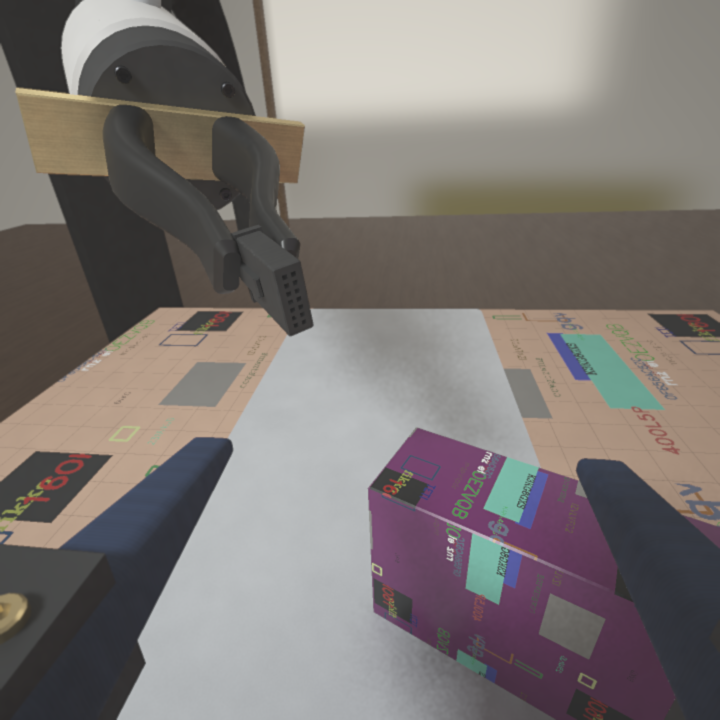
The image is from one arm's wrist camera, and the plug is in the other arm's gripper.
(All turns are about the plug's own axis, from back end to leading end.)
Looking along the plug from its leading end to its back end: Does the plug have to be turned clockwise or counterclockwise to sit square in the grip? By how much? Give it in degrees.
clockwise, 16°
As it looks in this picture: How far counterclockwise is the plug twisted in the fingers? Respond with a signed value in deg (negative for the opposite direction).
16
